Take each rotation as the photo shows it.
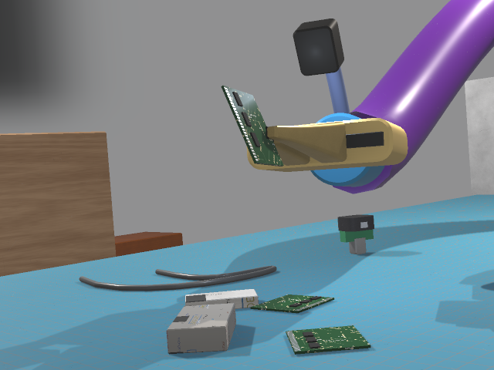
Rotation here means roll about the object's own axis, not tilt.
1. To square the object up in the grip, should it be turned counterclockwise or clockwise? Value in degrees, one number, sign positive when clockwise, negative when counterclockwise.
22
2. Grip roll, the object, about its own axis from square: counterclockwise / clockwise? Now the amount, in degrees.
Counterclockwise, 22°
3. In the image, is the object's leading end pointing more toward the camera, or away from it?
Toward
